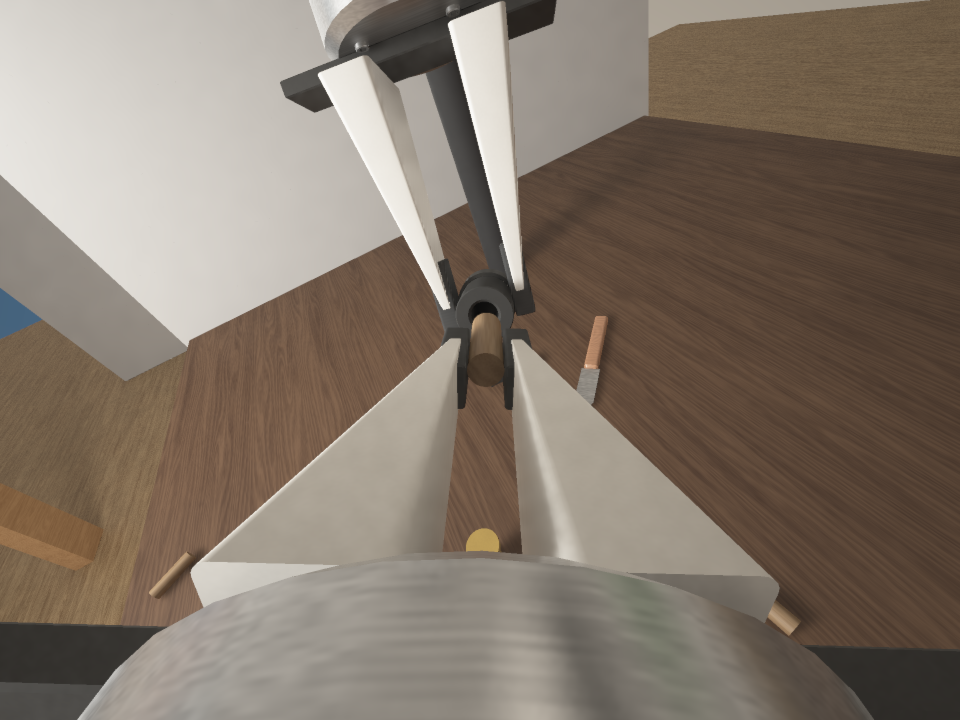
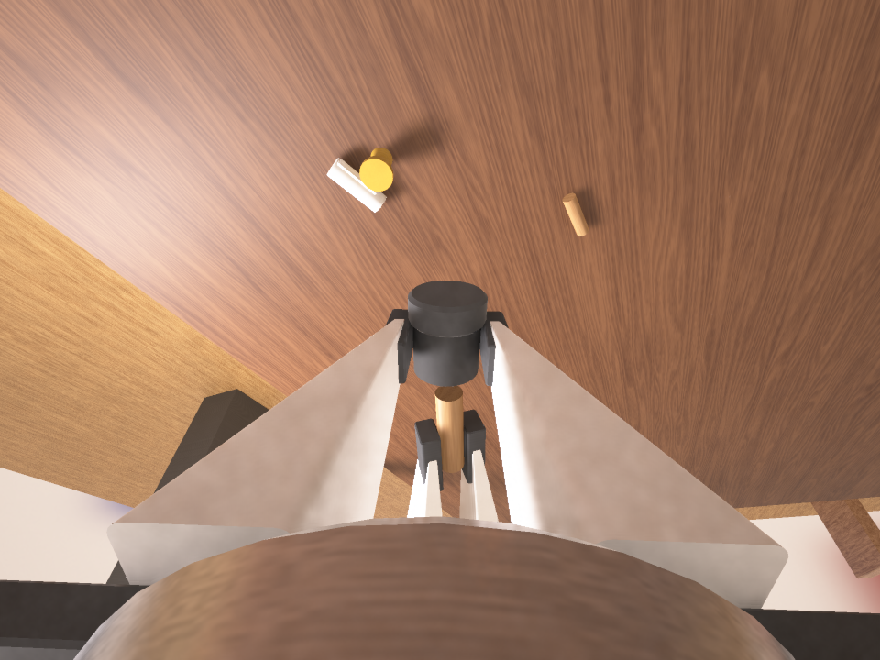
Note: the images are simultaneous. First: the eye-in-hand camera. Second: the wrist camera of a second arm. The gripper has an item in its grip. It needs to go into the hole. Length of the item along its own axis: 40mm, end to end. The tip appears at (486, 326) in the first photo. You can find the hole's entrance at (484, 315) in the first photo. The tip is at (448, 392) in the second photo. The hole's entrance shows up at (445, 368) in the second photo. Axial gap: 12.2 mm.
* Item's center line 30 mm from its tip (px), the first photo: (485, 357)
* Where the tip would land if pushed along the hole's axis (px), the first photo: (488, 317)
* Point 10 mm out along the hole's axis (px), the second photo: (445, 389)
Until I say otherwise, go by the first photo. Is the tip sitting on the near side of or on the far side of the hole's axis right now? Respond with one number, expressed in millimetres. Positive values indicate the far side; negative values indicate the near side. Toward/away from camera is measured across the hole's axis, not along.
0.3
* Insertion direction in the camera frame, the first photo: [0.08, -0.40, 0.91]
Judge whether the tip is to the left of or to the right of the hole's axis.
Right
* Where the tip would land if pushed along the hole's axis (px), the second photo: (449, 366)
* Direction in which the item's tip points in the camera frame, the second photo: [-0.04, -0.88, -0.47]
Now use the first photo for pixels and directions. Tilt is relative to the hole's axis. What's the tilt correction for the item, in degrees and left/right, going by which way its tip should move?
3° right
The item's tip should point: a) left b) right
b
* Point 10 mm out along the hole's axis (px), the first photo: (482, 323)
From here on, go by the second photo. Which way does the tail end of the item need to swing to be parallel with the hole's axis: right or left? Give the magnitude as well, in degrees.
Left, 3 degrees
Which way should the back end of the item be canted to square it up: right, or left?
It should be canted left.
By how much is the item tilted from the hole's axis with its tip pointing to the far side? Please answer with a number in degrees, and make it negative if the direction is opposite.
-1
